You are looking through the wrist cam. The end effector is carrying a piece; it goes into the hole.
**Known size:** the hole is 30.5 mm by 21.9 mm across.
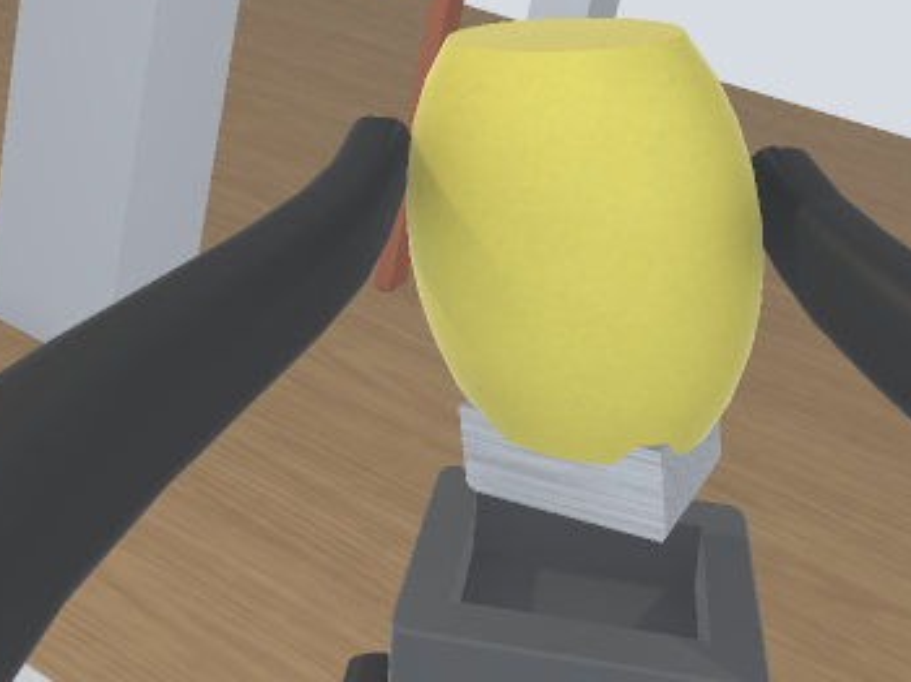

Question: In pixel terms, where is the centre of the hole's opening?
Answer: (583, 560)
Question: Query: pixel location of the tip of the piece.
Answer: (594, 478)
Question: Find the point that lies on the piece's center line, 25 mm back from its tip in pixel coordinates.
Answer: (580, 291)
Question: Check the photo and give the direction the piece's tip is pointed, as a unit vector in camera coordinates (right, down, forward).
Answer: [0.09, 0.98, 0.18]
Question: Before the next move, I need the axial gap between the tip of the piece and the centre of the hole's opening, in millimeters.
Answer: 10.4
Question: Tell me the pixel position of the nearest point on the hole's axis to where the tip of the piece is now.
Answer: (590, 486)
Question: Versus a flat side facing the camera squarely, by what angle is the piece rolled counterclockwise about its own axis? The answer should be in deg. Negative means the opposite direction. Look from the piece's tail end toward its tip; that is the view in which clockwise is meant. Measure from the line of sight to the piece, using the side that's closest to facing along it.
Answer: -28
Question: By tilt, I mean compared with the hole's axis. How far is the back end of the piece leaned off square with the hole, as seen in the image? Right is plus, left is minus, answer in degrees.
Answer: -9°
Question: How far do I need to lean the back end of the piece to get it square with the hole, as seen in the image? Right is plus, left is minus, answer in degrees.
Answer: 9°
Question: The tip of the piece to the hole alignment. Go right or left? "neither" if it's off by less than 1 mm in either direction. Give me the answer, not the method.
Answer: neither
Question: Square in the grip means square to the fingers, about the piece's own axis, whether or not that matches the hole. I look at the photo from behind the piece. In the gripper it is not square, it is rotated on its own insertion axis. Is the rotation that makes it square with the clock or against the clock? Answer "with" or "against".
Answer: against
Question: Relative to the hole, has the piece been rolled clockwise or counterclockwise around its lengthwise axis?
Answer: Clockwise
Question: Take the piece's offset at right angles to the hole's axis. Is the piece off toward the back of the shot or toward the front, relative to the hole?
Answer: Toward the back
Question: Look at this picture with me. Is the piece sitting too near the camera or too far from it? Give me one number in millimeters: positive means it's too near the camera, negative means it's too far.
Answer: -2.0 mm
